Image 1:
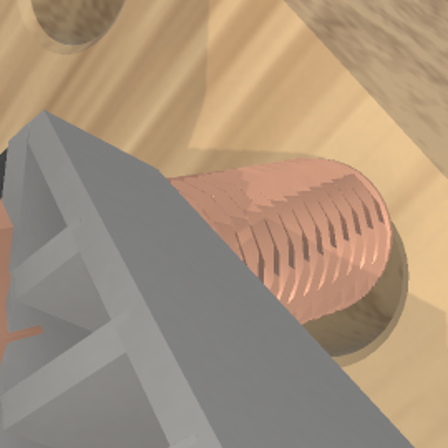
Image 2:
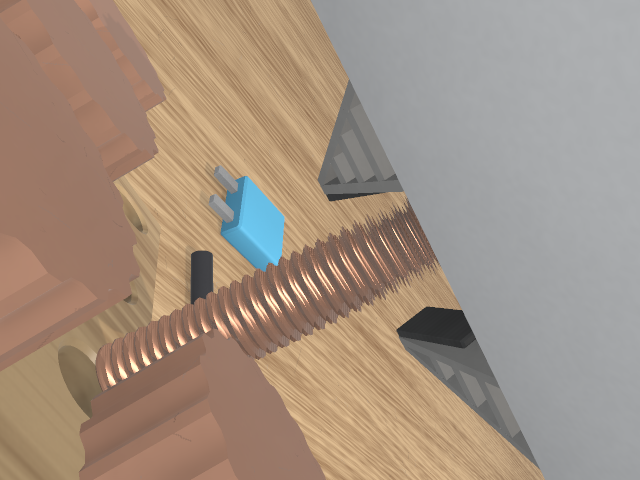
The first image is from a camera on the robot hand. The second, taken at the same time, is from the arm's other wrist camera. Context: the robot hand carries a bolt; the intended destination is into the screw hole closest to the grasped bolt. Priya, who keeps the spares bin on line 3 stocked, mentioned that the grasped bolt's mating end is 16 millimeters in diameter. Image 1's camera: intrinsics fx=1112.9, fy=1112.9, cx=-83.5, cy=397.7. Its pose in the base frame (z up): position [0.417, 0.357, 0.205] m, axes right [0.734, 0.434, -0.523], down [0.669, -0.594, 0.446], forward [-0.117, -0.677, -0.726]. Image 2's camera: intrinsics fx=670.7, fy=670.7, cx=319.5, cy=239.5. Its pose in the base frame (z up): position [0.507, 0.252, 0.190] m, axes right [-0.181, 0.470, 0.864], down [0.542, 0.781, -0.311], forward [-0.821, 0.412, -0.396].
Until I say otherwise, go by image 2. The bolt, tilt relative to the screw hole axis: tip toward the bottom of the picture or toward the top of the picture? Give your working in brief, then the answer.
Tip at (118, 382)
50 mm back along its center line: (349, 270)
If it were straight, that would be at (341, 252)
The difference has a component of 18.2 px toward the bottom of the picture
At about 5.31 px/mm, that's 18.2 / 5.31 = 3.4 mm
Its tail end leans asin(3.4 / 50) = 4° that way, so its tip points toward the top of the picture
Final answer: up
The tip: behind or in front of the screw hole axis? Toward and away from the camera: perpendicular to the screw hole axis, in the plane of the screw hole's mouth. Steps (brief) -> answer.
Image 2: tip at (118, 382), screw hole at (90, 381)
Image 1: tip at (317, 236), screw hole at (318, 277)
Let g be the gap along the axis, d the offset away from image 2's camera, and s the offset downward in image 2
s ≈ 2.8 mm
In image 2 it looks 4.3 mm out along the axis: 0.92 g + 0.4 d = 4.3
In image 1 it looks -4.1 mm across the axis (down is positive): -0.99 d - 0.16 s = -4.1
Solving: g = 3.1 mm, d = 3.7 mm
Final answer: behind
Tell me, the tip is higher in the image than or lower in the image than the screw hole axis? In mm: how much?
lower, 2.8 mm
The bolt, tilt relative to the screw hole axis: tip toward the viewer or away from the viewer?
away
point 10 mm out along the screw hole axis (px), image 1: (262, 285)
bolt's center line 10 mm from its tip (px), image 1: (267, 248)
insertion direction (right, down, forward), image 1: [0.77, -0.14, 0.62]
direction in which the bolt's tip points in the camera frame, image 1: [0.71, -0.21, 0.67]
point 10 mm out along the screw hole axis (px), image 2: (136, 355)
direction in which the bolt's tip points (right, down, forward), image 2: [-0.89, 0.44, 0.12]
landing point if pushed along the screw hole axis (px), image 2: (105, 389)
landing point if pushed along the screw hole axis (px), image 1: (333, 235)
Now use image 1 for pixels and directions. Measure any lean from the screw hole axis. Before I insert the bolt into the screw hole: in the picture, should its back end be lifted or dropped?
Lifted
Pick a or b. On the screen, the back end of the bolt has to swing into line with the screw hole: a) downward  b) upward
b
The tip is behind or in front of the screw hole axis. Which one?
in front
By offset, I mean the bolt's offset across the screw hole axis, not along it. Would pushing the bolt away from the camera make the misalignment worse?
No
